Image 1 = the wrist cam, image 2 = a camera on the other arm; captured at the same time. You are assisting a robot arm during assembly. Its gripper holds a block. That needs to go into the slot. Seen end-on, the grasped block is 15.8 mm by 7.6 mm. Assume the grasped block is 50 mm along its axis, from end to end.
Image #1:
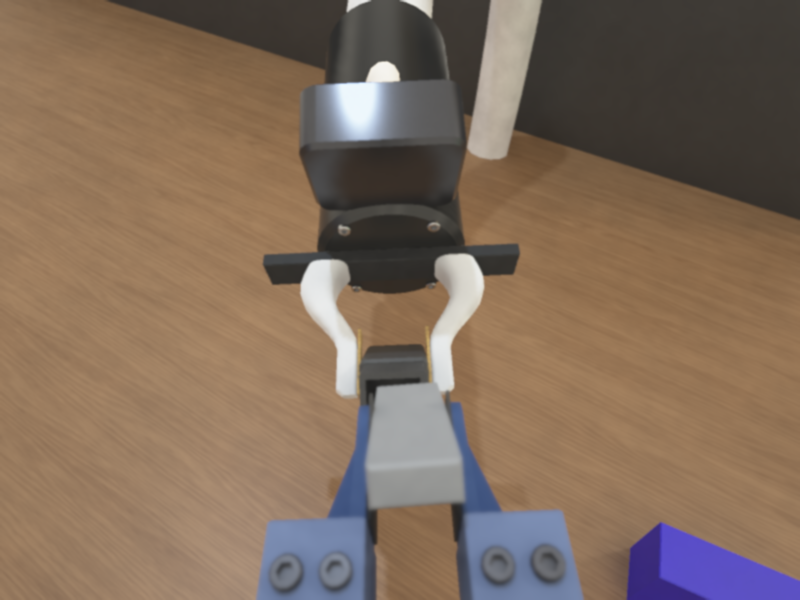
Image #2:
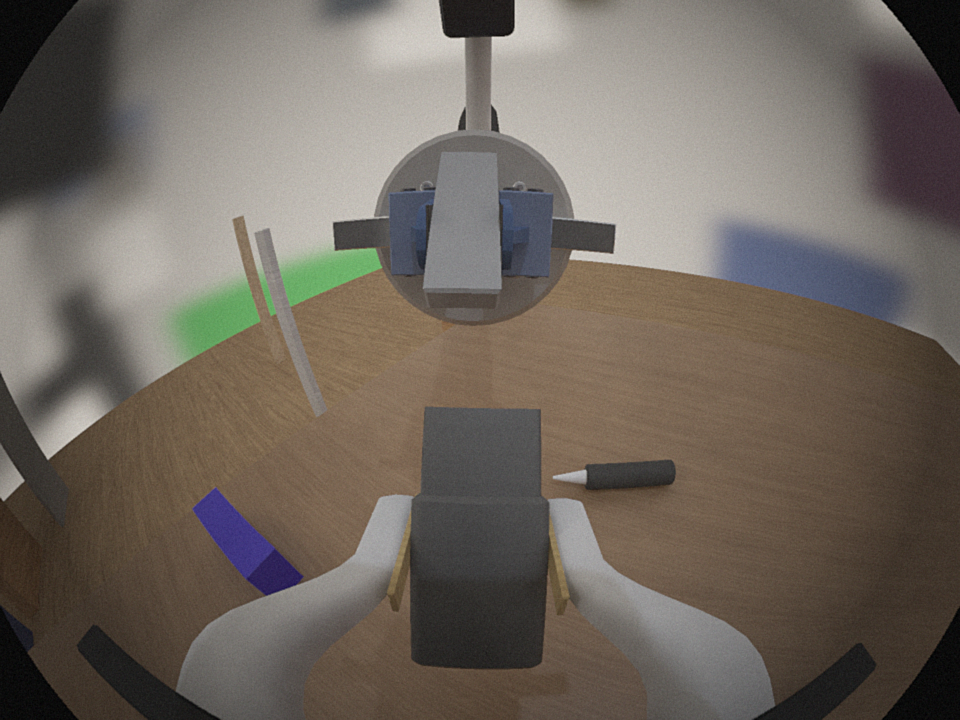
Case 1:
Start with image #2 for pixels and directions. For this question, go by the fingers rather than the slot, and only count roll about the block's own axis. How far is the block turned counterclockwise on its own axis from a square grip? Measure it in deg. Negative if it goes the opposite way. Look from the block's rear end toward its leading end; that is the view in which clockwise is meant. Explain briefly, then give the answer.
Across its leading end, its midline runs from (428, 300) to (496, 301)
Square in the fingers, that would run from (428, 301) to (496, 301)
So it's rolled about 2° counterclockwise
Answer: 2
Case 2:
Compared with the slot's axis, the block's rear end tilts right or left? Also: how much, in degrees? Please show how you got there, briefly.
Leading end at (462, 300)
30 mm back along its center line: (466, 203)
If it were straight, that would be at (468, 200)
The difference has a component of 1.5 px left
At about 3.89 px/mm, that's 1.5 / 3.89 = 0.4 mm
Its rear end leans asin(0.4 / 30) = 1° that way, so its leading end points right
Answer: left, 1°
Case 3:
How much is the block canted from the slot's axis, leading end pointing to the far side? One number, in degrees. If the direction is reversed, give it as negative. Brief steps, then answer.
Leading end at (462, 300)
30 mm back along its center line: (466, 203)
If it were straight, that would be at (468, 200)
The difference has a component of 2.5 px to the far side
At about 2.71 px/mm, that's 2.5 / 2.71 = 0.9 mm
Its rear end leans asin(0.9 / 30) = 2° that way, so its leading end points to the near side
Answer: -2
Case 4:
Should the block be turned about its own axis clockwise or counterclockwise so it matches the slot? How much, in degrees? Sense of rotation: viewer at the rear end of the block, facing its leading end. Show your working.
Across its leading end, its midline runs from (428, 300) to (496, 301)
Matched to the slot, that would run from (428, 301) to (496, 301)
So it's rolled about 2° counterclockwise
Answer: clockwise, 2°
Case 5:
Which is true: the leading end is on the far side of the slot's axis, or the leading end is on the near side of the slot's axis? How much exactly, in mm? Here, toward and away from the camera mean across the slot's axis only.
near side, 4.0 mm
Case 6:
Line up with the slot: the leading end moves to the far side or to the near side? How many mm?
far side, 4.0 mm
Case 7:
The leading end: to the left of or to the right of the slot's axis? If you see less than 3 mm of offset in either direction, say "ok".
left
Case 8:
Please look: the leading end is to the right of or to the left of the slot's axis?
left
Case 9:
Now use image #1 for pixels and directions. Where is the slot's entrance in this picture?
(393, 393)
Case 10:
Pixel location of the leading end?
(408, 397)
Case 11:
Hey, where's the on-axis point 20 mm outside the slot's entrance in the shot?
(391, 411)
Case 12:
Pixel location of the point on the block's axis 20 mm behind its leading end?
(410, 423)
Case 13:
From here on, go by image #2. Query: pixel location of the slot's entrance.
(482, 414)
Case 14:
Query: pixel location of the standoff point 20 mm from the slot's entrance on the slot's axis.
(484, 322)
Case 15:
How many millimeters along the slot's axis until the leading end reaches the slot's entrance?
22.9 mm
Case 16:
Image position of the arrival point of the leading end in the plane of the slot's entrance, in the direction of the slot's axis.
(457, 409)
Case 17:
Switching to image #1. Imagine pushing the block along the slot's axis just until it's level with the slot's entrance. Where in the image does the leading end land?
(407, 379)
